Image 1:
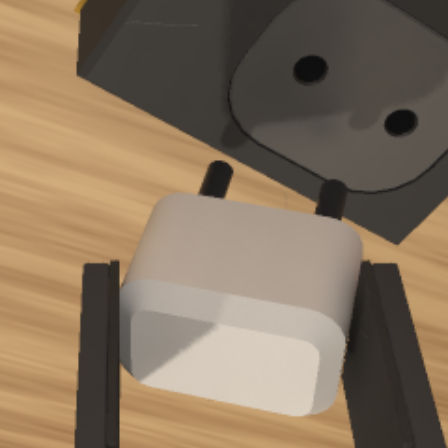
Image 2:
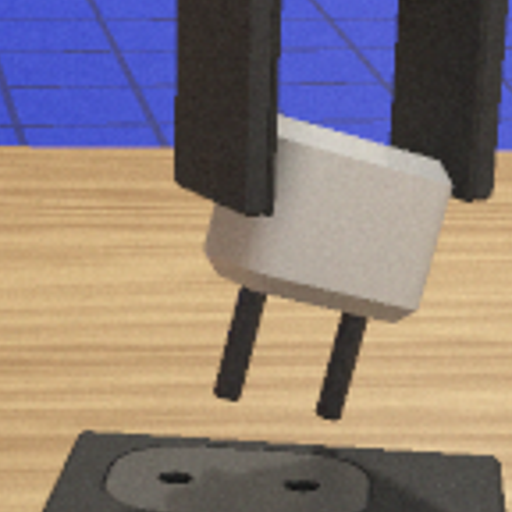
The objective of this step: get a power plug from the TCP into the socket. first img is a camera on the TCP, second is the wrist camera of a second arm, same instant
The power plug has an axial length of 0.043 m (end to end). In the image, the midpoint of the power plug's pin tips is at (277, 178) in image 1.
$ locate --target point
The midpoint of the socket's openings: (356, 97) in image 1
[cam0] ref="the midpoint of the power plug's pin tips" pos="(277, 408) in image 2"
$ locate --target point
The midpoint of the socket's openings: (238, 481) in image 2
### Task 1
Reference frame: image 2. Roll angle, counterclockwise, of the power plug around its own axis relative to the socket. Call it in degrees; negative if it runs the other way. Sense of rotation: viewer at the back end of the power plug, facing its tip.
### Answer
32
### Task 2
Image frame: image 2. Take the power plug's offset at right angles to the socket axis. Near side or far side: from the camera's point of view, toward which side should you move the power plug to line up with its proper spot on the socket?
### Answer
Near side
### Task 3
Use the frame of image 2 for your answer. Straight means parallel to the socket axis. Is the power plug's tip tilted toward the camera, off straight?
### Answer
Yes.
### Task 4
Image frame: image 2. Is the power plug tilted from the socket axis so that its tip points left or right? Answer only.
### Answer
Left
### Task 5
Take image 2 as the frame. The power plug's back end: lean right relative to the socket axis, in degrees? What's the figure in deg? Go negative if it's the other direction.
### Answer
13
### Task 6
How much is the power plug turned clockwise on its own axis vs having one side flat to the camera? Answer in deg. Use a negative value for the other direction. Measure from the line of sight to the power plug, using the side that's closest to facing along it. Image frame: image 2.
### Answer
-32
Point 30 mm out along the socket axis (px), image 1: (387, 210)
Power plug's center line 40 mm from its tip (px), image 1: (226, 349)
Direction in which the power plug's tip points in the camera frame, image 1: [0.27, -0.65, 0.71]
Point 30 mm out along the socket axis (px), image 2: (244, 285)
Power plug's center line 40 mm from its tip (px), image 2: (344, 154)
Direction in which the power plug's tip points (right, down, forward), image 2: [-0.27, 0.93, 0.25]
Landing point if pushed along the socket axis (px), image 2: (275, 449)
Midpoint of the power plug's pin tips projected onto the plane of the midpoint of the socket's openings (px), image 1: (273, 154)
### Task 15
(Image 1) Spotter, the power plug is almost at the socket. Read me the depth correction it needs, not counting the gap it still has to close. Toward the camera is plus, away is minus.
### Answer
+7.5 mm
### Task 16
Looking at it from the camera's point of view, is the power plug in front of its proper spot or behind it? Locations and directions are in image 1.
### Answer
behind
